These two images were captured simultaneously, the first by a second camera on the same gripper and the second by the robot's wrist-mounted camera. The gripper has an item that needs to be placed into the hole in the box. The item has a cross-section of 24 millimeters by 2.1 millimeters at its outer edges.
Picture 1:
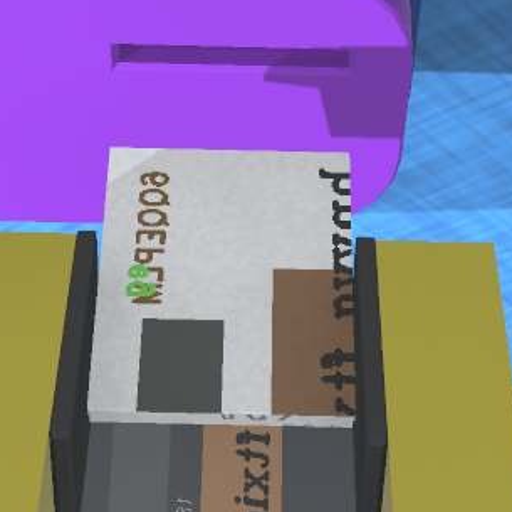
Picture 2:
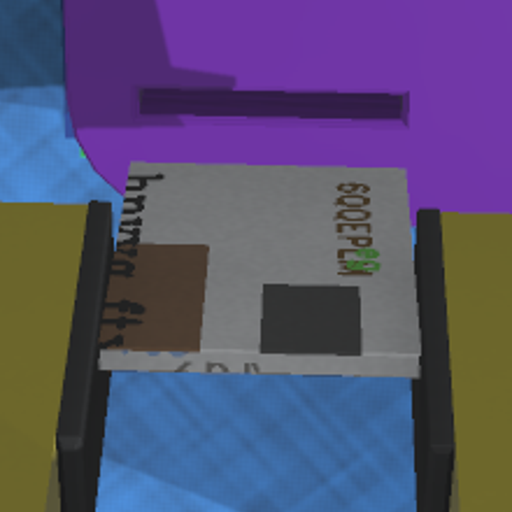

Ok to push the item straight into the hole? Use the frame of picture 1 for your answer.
Yes. It's lined up and straight, so slide it straight in.
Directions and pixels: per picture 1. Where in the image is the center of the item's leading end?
(229,155)
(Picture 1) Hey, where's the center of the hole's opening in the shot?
(233,60)
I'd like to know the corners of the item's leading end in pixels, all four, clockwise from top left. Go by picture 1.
(110,145), (349,151), (348,165), (111,160)
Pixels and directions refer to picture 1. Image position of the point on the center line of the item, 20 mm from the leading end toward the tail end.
(224,313)
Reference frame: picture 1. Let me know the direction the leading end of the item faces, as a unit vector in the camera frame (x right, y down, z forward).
[0.02, -0.78, 0.63]
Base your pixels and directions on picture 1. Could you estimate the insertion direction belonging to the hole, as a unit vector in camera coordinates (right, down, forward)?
[0.02, -0.78, 0.63]
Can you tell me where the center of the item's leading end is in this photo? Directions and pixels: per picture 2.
(268,174)
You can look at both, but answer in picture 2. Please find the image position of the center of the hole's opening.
(270,107)
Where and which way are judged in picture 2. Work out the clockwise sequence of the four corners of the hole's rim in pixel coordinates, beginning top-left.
(138,90), (403,96), (401,123), (138,117)
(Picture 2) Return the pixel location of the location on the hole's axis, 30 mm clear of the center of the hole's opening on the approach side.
(264,259)
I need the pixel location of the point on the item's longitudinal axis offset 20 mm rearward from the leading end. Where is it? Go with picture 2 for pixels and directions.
(263,285)
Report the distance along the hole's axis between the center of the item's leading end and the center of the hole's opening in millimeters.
14 mm
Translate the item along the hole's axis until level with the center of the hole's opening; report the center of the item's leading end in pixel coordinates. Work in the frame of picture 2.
(270,109)
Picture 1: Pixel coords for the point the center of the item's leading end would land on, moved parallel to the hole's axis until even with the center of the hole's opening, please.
(233,58)
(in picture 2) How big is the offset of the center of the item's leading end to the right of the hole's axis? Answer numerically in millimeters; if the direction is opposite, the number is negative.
0
